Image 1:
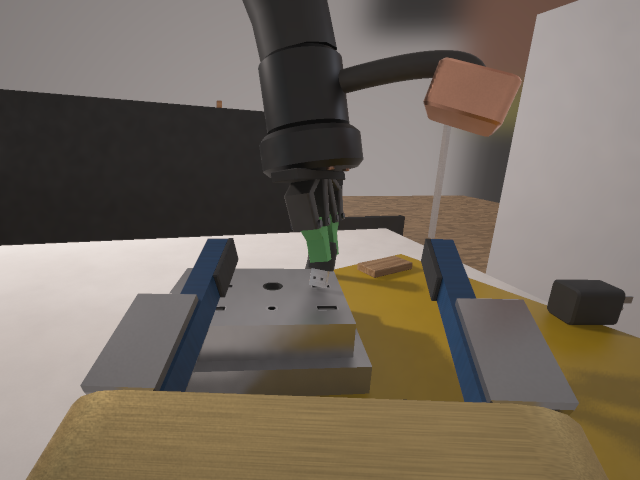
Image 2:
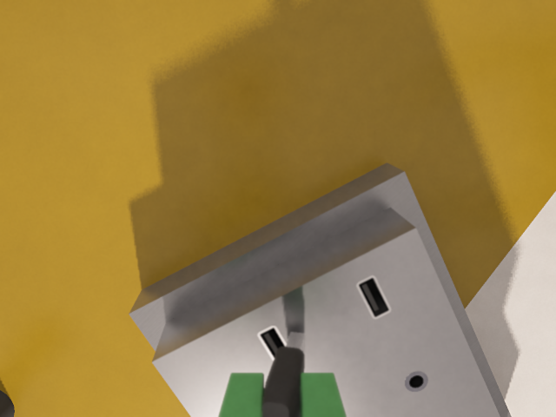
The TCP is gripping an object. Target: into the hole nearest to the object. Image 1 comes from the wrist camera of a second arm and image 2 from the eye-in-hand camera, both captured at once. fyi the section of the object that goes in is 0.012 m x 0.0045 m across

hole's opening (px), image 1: (320, 286)
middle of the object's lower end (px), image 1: (317, 286)
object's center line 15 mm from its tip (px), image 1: (321, 264)
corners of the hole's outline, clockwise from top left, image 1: (311, 284), (329, 284), (330, 287), (312, 287)
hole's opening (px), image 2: (276, 346)
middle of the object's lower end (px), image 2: (297, 350)
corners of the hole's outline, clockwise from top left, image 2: (259, 334), (273, 327), (292, 358), (278, 365)
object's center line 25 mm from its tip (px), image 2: (281, 410)
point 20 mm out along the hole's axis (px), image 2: (281, 392)
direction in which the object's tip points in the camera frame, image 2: [0.19, -0.24, 0.95]
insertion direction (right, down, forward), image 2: [-0.08, -0.26, 0.96]
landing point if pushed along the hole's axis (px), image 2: (296, 345)
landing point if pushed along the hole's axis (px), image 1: (317, 289)
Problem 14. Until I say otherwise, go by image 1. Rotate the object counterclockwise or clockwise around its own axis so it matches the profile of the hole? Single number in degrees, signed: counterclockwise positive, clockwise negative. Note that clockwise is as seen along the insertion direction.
27.6
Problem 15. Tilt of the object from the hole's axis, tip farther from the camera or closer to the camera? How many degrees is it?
closer, 14.6 degrees
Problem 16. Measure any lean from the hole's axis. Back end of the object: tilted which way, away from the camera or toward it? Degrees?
Away from the camera, 14.6°
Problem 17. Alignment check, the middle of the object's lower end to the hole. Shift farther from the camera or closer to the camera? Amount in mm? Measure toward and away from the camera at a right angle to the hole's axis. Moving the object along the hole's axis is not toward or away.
farther, 5.8 mm
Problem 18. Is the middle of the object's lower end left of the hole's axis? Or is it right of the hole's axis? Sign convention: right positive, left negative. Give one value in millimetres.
-2.1
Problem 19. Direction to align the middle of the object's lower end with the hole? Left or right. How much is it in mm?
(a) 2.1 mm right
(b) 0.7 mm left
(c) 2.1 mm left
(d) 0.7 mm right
a
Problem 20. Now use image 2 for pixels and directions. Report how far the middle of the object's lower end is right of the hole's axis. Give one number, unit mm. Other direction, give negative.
6.1
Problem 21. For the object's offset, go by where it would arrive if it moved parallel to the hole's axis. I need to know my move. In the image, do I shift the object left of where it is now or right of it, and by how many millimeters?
Left of it, 6.1 mm
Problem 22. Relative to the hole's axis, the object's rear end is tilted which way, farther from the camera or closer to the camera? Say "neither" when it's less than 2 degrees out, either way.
closer
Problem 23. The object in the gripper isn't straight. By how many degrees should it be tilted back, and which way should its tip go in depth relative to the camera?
3.1°, tip toward the camera
